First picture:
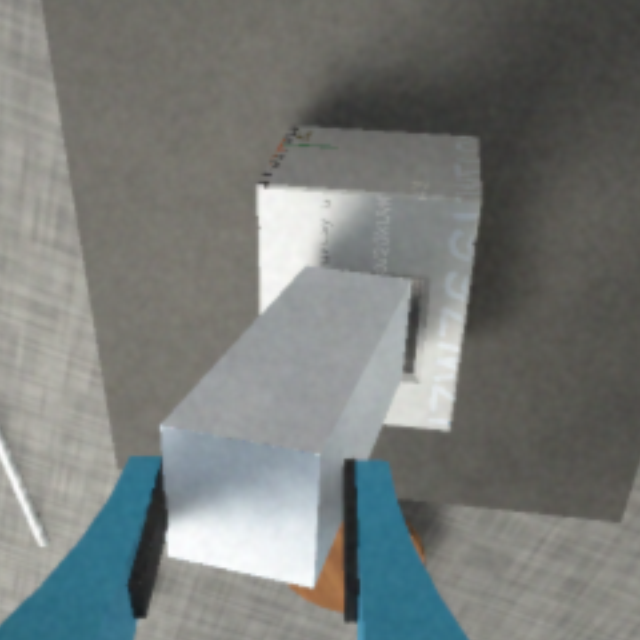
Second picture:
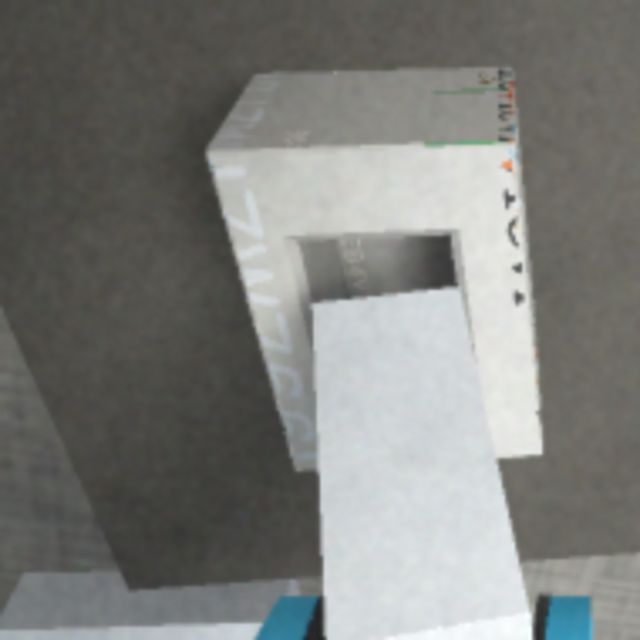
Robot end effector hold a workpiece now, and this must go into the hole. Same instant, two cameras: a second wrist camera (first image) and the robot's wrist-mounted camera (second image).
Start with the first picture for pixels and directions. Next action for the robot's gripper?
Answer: Swing the workpiece's tail end 8° to the right and 6° away from the viewer, pivoting on its tip. Move the workpiece 2.3 mm to the right and 4.4 mm away from the viewer. Then slide it straight in.
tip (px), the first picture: (354, 322)
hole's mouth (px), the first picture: (364, 327)
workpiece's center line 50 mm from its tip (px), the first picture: (283, 436)
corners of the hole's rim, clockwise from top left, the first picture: (311, 274), (423, 283), (413, 377), (310, 367)
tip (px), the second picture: (398, 354)
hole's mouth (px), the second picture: (386, 311)
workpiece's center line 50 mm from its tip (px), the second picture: (427, 569)
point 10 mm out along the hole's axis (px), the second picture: (381, 339)
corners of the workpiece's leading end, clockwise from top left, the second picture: (312, 303), (459, 286), (475, 400), (342, 418)
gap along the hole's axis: 6.6 mm
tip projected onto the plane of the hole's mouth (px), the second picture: (401, 336)
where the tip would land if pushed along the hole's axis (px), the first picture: (357, 308)
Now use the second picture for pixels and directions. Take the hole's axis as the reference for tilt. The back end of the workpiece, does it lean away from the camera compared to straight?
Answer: Yes
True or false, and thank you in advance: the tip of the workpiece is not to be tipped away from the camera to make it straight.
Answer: False
